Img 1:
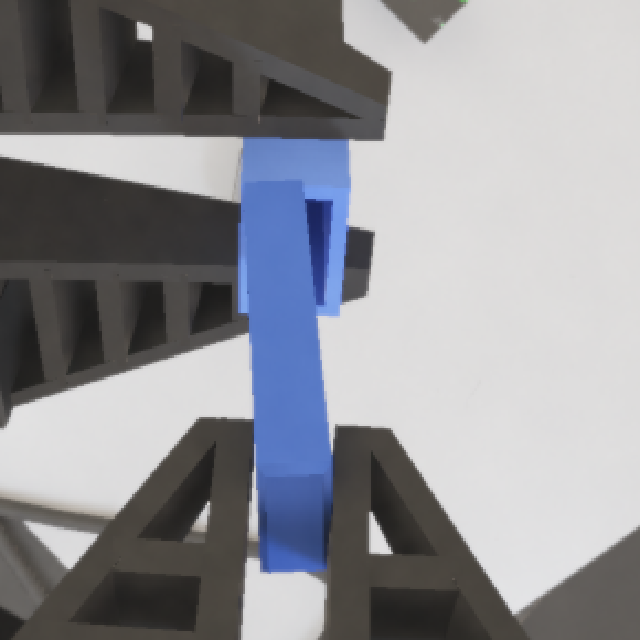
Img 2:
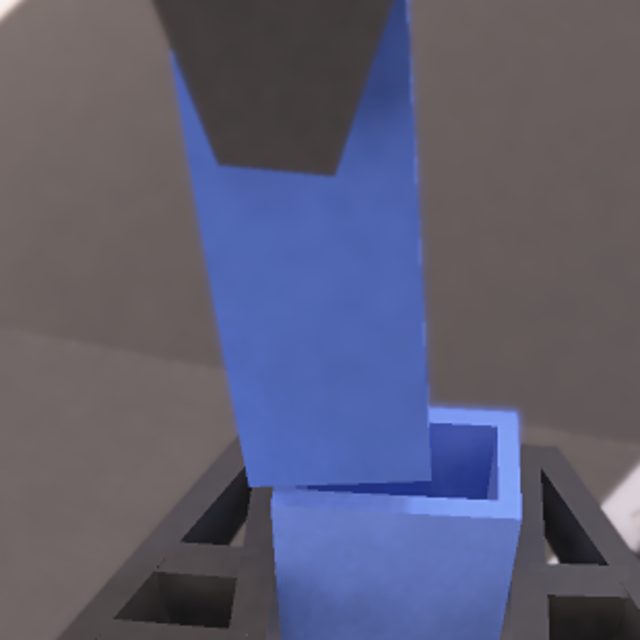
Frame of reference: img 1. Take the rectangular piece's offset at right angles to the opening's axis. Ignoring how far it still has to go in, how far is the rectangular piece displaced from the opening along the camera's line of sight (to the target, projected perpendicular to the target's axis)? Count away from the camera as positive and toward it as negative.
-4 mm
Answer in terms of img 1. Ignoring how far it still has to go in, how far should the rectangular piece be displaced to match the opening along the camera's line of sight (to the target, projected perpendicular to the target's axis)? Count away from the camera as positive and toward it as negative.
+4 mm
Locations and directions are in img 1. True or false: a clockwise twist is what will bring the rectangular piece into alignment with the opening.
True
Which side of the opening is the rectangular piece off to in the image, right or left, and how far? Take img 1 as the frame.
Left, 2 mm
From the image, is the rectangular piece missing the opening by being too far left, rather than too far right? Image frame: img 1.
Yes
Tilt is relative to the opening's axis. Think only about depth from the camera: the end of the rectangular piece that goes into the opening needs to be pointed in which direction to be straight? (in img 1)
Toward the camera
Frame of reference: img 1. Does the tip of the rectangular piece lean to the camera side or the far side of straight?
It leans to the far side, by 5°.
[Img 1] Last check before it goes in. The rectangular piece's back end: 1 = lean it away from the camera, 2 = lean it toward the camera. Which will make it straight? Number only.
1
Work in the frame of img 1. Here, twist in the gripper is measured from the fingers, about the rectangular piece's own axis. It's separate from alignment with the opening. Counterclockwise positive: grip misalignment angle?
+3°
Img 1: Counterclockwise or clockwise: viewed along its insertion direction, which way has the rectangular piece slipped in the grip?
It has slipped counterclockwise in the grip.
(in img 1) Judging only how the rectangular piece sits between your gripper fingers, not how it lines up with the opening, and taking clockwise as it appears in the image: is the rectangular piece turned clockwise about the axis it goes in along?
No
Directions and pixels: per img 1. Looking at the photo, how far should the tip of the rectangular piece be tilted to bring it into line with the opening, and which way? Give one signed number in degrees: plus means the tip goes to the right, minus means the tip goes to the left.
3°
